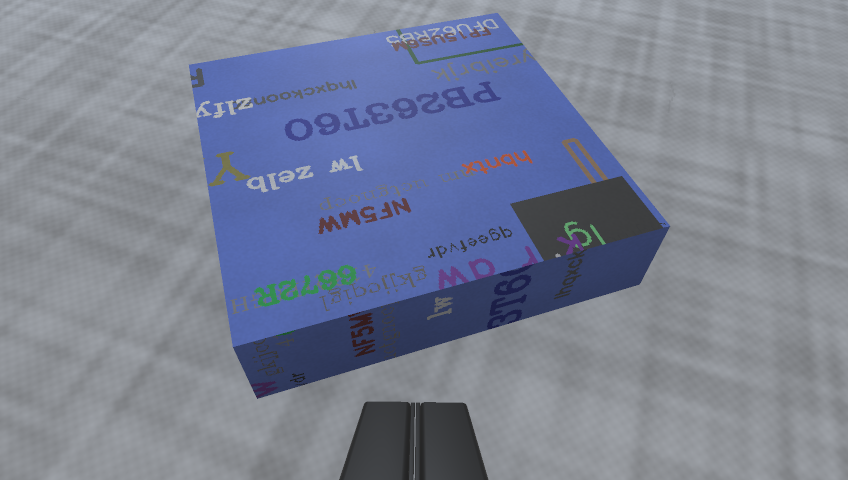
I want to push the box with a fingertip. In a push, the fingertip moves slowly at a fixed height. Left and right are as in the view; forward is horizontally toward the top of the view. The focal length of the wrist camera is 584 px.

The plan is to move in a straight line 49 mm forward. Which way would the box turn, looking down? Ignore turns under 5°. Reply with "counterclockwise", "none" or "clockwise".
none

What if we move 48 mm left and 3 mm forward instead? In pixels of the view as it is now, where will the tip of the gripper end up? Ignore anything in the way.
(172, 413)

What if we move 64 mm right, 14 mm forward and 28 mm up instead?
(777, 293)
